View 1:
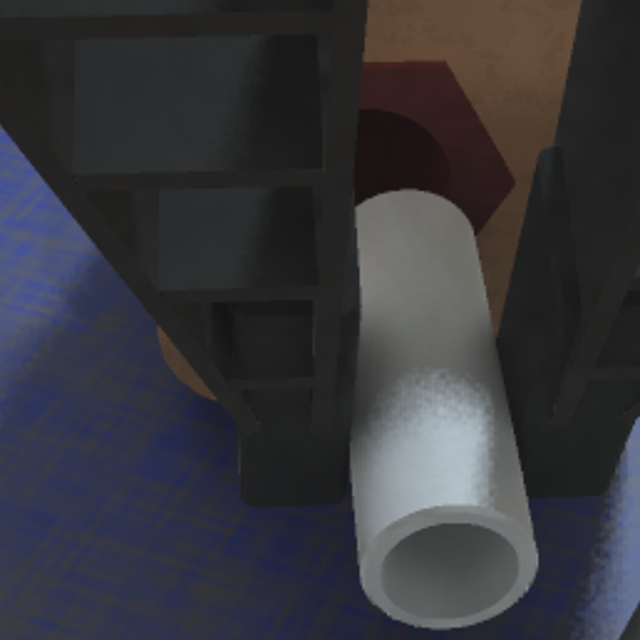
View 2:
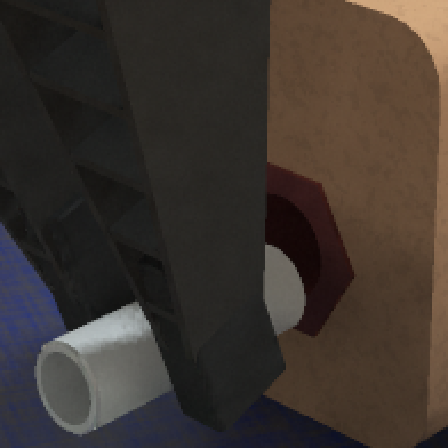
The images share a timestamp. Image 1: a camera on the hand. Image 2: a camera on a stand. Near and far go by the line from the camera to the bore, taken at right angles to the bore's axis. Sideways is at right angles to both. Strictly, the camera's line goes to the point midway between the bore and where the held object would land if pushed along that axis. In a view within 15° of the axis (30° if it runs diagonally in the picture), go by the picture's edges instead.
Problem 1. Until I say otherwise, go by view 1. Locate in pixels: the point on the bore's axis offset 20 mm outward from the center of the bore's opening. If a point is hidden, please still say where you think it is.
(378, 305)
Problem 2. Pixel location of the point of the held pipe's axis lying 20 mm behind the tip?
(421, 375)
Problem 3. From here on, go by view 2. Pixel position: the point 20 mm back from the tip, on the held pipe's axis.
(186, 329)
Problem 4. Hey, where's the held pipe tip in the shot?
(272, 286)
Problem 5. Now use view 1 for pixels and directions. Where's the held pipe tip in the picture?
(403, 251)
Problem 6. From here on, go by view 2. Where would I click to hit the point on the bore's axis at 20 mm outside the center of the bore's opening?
(196, 286)
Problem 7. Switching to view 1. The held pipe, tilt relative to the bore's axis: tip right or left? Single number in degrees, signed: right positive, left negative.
1
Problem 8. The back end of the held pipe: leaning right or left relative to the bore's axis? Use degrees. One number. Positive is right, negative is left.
-1
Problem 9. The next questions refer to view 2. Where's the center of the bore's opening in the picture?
(280, 247)
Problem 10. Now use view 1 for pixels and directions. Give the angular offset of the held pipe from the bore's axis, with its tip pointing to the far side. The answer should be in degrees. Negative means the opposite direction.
0
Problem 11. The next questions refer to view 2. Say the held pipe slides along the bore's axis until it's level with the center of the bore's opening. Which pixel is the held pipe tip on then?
(296, 274)
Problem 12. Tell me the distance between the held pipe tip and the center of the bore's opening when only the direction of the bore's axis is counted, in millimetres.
5.9 mm
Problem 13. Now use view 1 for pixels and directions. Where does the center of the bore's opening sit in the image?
(361, 189)
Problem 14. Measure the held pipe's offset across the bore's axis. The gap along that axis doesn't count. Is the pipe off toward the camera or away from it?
away
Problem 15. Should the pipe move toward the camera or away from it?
toward
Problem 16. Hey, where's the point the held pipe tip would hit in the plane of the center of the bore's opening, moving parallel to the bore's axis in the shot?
(397, 218)
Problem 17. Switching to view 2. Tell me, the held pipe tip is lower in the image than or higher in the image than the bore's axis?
lower
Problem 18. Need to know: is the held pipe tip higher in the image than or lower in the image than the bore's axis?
lower
